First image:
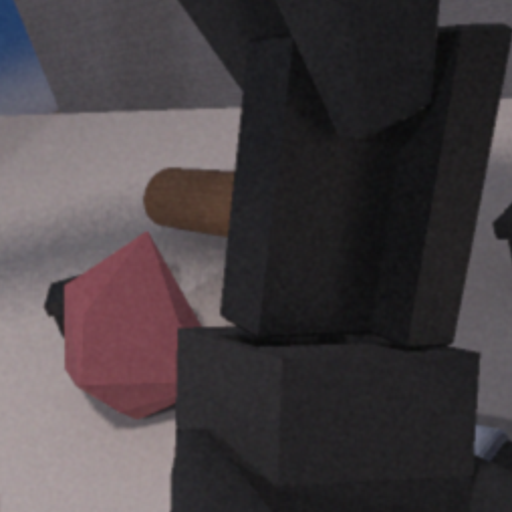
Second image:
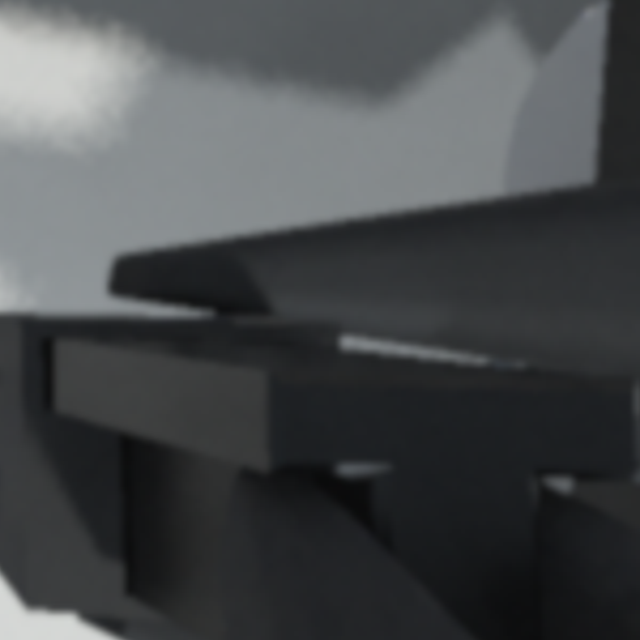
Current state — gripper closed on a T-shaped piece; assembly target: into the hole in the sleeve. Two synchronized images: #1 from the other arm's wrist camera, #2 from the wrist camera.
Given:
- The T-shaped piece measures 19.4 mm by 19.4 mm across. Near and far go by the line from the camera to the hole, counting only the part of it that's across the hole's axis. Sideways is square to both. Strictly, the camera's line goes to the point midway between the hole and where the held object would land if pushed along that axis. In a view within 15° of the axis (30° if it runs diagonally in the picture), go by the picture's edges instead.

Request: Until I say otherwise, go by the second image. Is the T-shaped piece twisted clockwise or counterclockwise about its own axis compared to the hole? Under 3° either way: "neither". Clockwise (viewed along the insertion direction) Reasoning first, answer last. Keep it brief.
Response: Across its tip, its midline runs from [183, 349] to [189, 592]
Matched to the hole, that would run from [182, 349] to [189, 592]
So it's rolled about 0°
So: neither
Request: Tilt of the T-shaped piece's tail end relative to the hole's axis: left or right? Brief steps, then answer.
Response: Tip at [186, 469]
30 mm back along its center line: [416, 543]
If it were straight, that would be at [322, 531]
The difference has a component of 95.9 px right
At about 19.78 px/mm, that's 95.9 / 19.78 = 4.8 mm
Its tail end leans asin(4.8 / 30) = 9° that way, so its tip points left
So: right
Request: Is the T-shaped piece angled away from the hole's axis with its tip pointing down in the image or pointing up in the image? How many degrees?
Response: 1° up
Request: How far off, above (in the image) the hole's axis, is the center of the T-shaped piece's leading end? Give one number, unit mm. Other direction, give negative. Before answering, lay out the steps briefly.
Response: Tip at [186, 469], hole at [181, 469]
Gap along the axis ≈ 1.5 mm
Pushed straight in, it lands at [181, 467]
Its miss has a component of 1.9 px up in the image
Scale that way ≈ 13.29 px/mm
Offset = 1.9 / 13.29 = 0.1 mm
So: 0.1
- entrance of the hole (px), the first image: [311, 338]
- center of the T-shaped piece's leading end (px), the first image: [312, 326]
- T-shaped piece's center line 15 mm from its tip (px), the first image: [329, 205]
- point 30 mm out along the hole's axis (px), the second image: [314, 530]
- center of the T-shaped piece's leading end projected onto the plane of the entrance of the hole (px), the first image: [312, 338]
